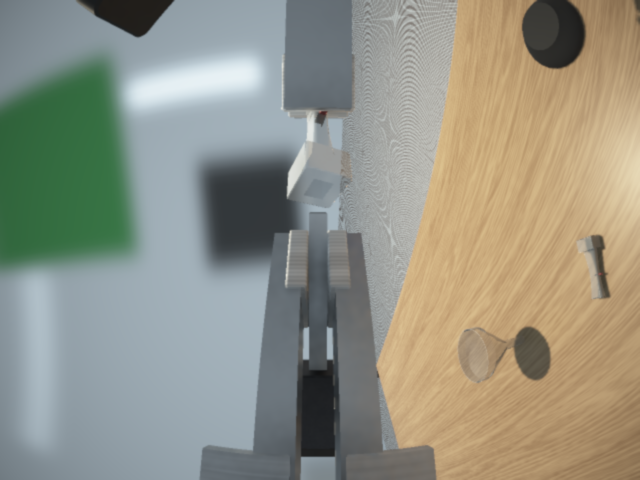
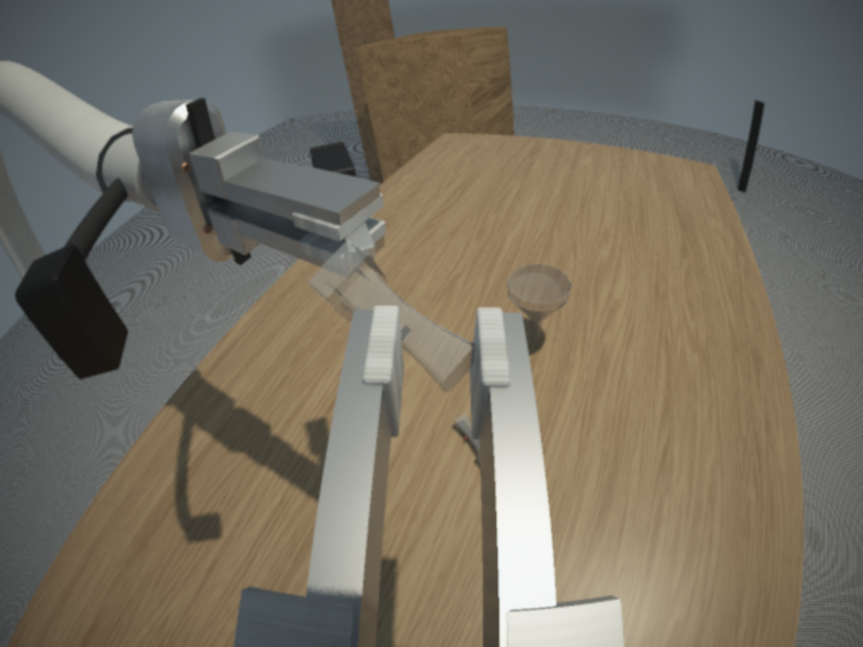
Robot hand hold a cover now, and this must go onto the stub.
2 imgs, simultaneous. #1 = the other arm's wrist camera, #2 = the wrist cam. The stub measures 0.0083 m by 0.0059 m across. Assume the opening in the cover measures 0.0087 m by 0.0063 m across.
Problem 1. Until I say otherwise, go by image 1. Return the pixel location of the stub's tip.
(318, 213)
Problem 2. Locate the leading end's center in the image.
(318, 189)
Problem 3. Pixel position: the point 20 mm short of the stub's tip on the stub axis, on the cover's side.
(318, 155)
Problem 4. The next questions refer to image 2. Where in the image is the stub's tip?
(362, 255)
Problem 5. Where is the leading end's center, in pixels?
(338, 273)
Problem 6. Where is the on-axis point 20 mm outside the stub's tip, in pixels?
(377, 296)
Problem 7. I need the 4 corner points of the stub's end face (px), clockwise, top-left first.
(351, 252), (373, 247), (374, 259), (352, 264)
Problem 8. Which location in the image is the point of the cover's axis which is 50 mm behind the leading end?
(460, 368)
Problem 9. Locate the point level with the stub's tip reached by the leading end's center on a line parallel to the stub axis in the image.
(335, 262)
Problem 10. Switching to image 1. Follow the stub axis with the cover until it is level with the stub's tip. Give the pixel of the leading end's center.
(318, 209)
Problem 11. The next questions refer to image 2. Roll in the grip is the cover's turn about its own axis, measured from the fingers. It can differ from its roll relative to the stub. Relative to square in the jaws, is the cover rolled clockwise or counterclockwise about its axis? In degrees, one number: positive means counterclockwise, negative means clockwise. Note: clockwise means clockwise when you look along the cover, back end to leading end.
24
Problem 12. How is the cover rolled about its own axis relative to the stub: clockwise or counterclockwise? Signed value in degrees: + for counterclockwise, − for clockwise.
23
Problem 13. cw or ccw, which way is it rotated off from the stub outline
ccw
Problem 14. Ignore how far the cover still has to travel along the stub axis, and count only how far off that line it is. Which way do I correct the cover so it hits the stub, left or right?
right
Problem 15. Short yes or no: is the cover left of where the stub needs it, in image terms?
Yes
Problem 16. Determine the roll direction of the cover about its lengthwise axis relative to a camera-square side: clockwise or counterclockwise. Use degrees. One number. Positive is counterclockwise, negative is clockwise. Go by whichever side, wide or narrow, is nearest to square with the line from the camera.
-8
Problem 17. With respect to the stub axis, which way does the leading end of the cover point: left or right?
Left
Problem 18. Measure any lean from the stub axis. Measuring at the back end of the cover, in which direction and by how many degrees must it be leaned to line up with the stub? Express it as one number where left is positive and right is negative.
+25°
